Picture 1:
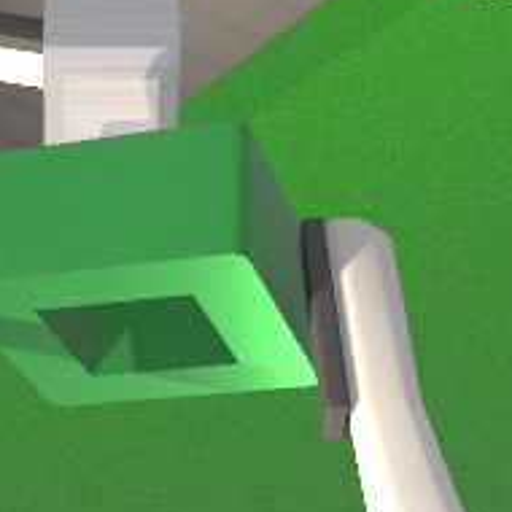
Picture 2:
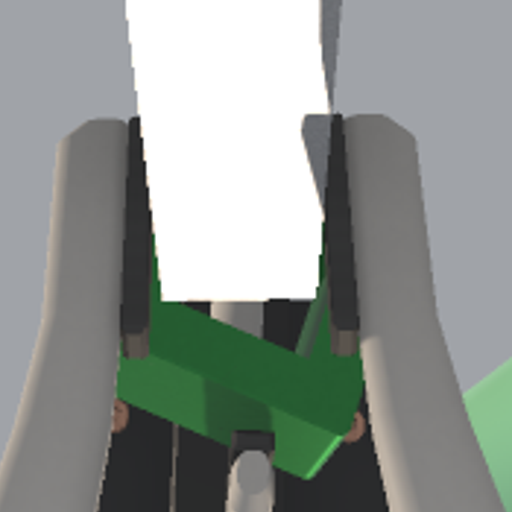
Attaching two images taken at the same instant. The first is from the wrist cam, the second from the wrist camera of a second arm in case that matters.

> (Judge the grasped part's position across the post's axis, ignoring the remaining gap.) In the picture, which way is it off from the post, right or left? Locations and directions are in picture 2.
right
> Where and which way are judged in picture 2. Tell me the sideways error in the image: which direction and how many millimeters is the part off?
Right, 2.5 mm
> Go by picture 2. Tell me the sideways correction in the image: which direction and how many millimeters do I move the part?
Left, 2.5 mm
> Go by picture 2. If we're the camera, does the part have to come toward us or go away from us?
toward us
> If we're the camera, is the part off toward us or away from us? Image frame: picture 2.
away from us
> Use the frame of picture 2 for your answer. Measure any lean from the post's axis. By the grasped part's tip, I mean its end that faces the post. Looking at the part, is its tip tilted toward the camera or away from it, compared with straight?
away
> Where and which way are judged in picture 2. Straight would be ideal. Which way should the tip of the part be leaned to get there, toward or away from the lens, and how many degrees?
Toward the lens, 4°
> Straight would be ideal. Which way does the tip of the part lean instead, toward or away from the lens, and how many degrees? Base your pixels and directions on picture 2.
Away from the lens, 4°
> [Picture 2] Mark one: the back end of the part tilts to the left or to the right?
left
